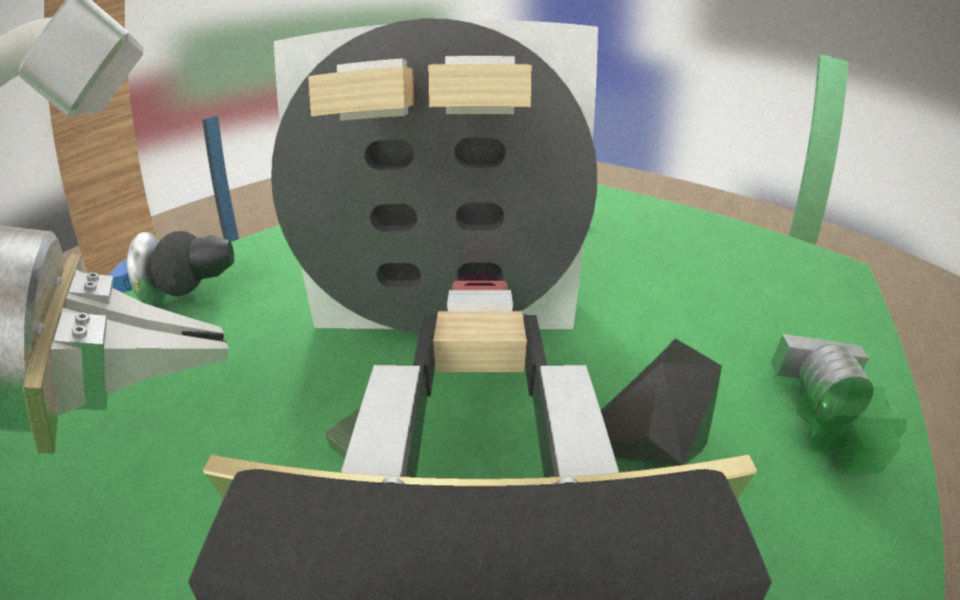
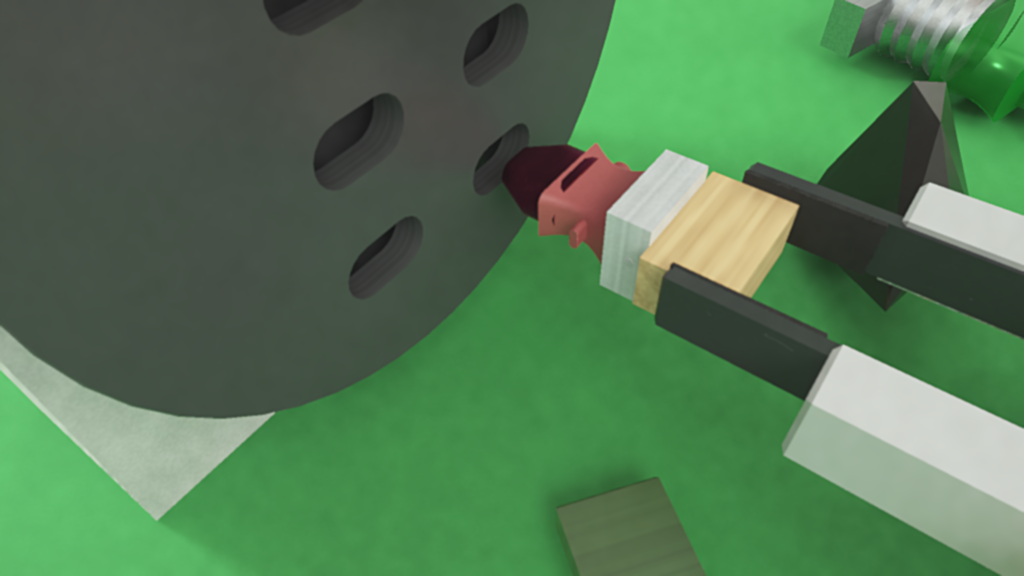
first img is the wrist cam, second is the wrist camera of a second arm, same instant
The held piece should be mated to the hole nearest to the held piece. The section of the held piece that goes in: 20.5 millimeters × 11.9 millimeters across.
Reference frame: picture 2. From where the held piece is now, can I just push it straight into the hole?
Yes. It's lined up and straight, so slide it straight in.
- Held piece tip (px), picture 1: [480, 279]
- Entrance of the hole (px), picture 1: [479, 275]
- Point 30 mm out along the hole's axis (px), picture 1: [479, 307]
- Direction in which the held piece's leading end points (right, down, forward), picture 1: [0.00, -0.49, 0.87]
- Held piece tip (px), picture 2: [516, 165]
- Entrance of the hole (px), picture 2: [502, 159]
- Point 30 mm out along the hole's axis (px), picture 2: [615, 209]
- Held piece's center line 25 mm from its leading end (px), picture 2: [611, 208]
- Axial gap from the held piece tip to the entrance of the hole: 4.1 mm
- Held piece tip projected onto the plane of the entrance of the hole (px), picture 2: [502, 159]
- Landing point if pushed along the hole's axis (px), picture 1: [480, 275]

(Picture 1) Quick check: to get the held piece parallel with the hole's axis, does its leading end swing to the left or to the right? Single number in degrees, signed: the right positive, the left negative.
0
